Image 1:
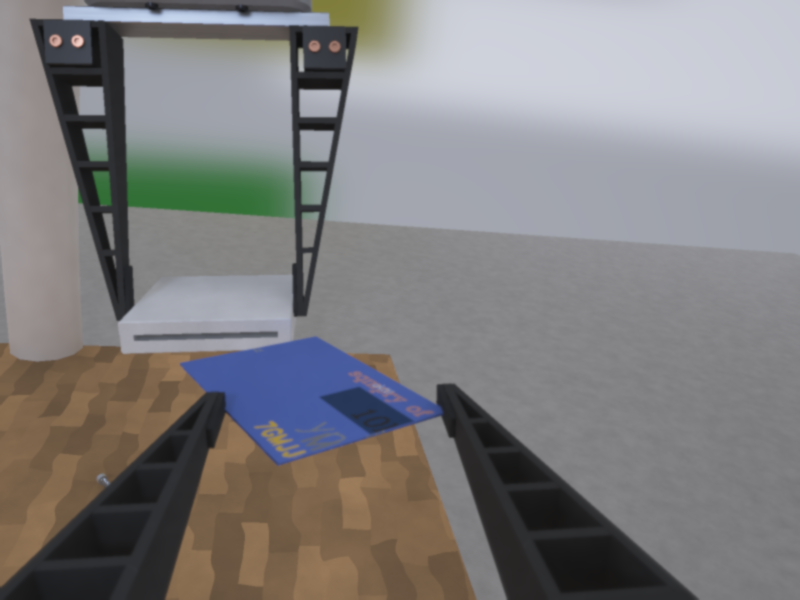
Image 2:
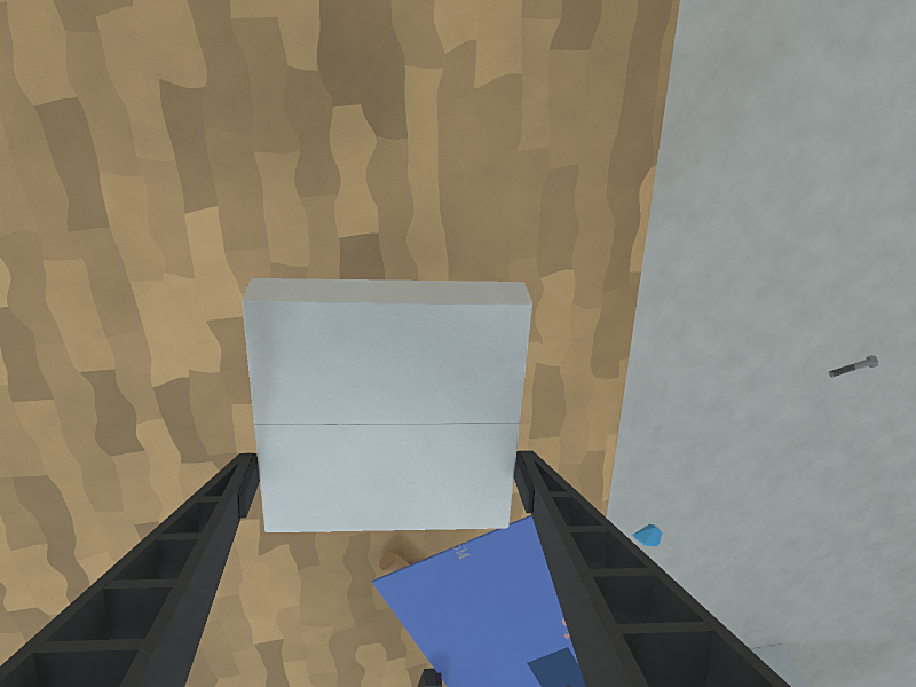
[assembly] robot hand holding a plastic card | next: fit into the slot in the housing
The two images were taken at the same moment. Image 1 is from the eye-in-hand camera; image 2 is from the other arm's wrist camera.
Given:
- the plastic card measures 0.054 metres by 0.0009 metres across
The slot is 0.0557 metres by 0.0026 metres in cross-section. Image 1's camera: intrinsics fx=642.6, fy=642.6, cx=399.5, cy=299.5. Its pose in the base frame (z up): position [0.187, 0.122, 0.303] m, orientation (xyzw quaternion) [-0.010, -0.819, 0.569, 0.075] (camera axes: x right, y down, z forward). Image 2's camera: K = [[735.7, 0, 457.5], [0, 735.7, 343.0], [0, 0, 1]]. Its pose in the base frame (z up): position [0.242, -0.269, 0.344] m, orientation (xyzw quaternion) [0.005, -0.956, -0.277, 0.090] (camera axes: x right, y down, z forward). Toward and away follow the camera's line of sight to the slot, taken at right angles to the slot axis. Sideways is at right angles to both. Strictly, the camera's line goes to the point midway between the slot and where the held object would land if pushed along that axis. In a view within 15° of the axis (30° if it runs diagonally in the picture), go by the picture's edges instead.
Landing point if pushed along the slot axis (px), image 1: (255, 337)
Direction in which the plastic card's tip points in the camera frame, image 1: [-0.56, -0.21, 0.80]
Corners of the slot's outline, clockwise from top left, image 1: (133, 335), (277, 331), (278, 337), (133, 341)
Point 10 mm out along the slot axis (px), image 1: (201, 345)
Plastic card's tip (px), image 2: (453, 547)
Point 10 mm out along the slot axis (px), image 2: (388, 541)
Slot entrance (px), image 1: (206, 336)
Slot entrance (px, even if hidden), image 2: (388, 514)
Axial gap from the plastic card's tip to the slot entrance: 14 mm
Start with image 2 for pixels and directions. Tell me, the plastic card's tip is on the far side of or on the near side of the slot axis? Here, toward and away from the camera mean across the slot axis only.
Far side
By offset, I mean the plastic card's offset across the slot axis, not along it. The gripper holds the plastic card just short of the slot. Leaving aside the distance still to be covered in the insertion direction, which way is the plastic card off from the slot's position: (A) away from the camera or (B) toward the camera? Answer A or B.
A
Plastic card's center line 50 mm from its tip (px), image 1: (310, 393)
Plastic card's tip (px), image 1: (251, 349)
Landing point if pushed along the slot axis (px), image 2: (455, 511)
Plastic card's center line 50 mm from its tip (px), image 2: (519, 652)
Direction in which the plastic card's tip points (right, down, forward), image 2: [-0.42, -0.80, -0.43]
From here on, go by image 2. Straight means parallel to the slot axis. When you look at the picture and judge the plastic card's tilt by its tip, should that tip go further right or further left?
The tip should go further right.
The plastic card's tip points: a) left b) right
a
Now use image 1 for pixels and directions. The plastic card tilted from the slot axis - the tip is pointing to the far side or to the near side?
Far side
